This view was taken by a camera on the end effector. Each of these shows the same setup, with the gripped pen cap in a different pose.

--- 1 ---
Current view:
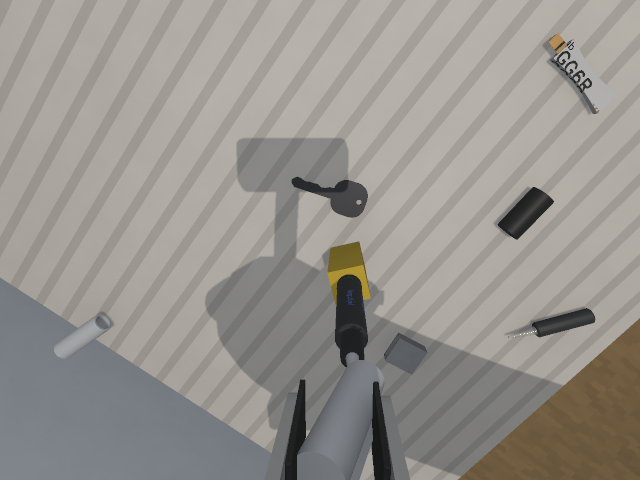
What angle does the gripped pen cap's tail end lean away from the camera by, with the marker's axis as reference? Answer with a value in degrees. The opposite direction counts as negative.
-2

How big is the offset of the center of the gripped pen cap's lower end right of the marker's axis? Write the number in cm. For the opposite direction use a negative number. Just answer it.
+0.42
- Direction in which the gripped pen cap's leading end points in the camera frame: [0.35, -0.23, 0.91]

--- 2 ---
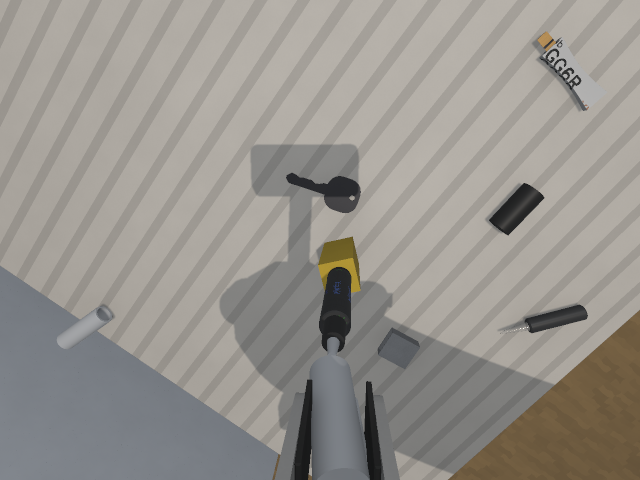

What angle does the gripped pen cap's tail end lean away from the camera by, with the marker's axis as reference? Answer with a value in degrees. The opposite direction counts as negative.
+5

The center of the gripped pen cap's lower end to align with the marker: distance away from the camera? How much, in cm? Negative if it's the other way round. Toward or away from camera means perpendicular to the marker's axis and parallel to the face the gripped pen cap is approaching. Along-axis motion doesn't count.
-0.15

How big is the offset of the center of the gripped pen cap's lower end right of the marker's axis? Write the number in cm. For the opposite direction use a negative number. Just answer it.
-0.02
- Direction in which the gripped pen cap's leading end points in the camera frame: [-0.07, -0.34, 0.94]

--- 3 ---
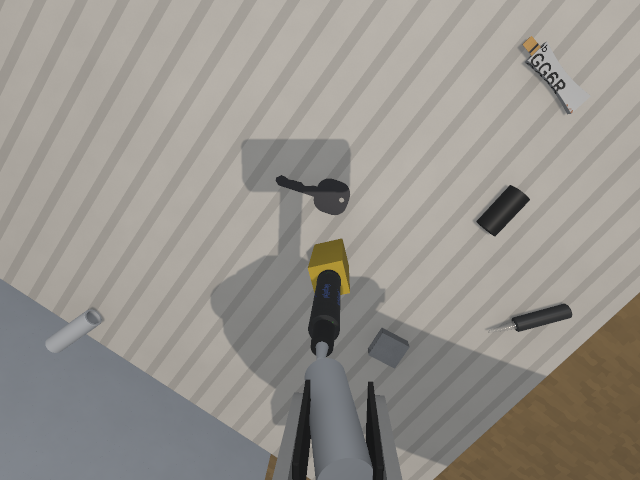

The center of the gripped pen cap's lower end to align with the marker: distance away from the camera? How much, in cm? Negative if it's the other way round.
+0.03

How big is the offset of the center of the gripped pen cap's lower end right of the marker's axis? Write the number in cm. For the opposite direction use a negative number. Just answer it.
+0.22
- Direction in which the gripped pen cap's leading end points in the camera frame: [-0.13, -0.26, 0.96]

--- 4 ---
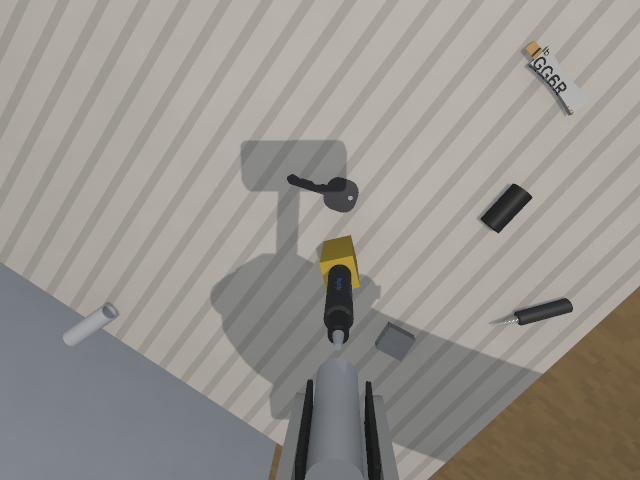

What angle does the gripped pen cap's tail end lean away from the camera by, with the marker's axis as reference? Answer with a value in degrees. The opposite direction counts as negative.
0

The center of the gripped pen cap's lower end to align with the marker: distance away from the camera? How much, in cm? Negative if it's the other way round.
0.00

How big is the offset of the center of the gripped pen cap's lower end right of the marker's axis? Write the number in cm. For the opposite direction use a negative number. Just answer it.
0.00
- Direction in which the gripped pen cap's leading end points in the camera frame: [0.04, -0.26, 0.97]

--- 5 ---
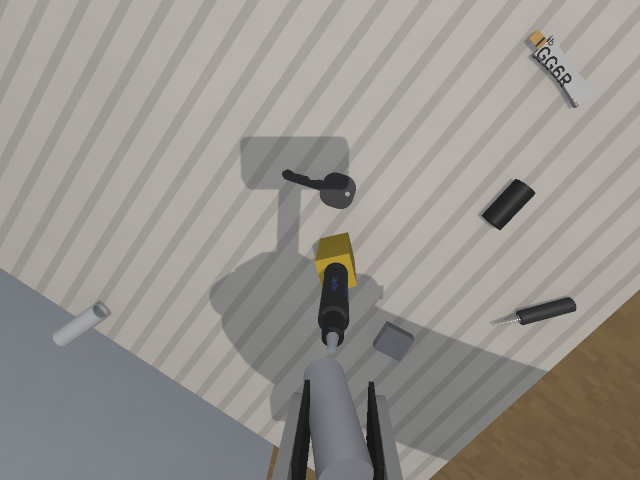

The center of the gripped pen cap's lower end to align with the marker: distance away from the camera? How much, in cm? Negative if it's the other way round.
-0.29

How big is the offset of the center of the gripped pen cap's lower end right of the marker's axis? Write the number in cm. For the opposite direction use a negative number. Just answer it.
-0.25
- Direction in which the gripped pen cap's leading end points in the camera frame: [-0.15, -0.26, 0.95]

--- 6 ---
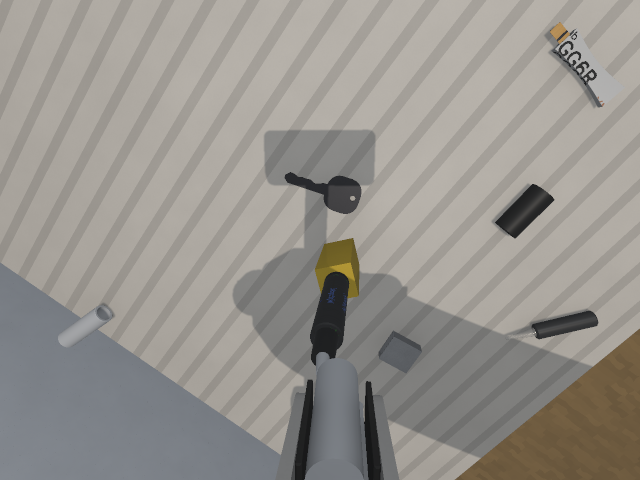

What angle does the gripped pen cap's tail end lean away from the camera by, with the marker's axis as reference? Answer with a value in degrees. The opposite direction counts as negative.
-1

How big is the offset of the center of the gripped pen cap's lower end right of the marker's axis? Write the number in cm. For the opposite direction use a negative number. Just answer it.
+0.66
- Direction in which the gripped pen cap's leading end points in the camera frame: [0.04, -0.26, 0.97]

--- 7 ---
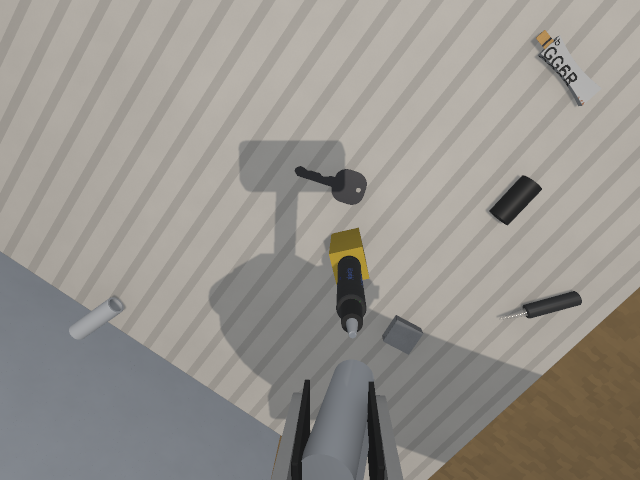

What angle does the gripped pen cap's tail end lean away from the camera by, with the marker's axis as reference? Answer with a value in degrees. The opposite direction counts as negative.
-2

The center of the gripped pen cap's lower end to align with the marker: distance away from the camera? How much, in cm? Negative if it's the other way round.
-0.61
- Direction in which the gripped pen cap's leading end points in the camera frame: [0.23, -0.23, 0.95]
